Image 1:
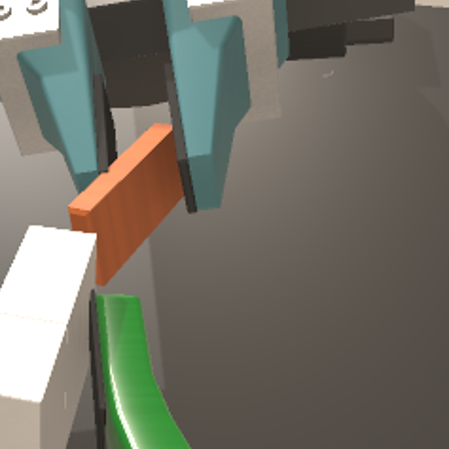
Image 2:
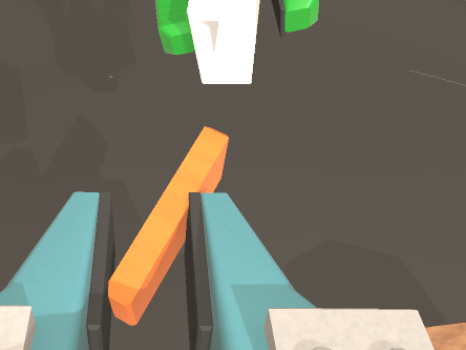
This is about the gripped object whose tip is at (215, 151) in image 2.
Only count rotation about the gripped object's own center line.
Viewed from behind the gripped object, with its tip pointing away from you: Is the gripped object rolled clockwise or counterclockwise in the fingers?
Counterclockwise
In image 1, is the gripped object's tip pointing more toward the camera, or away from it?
Toward
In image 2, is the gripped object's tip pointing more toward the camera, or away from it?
Away
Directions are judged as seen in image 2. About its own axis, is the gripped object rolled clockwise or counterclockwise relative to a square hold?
Counterclockwise
